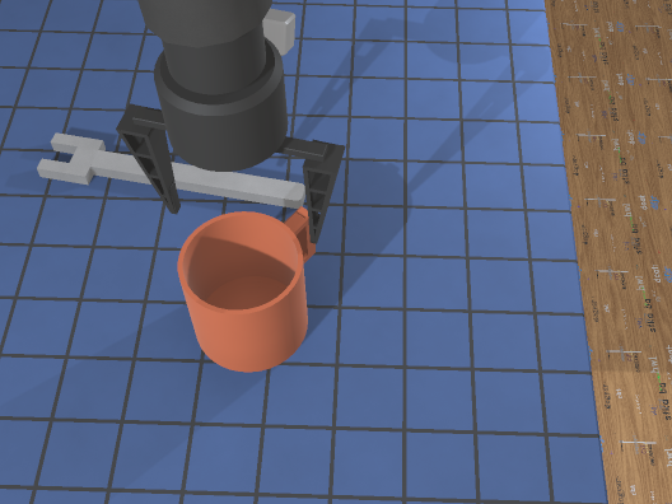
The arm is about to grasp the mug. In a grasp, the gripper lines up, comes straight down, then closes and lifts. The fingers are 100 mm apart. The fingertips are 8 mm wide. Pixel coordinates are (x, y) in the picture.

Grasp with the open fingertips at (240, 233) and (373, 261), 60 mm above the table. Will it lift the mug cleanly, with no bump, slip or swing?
No
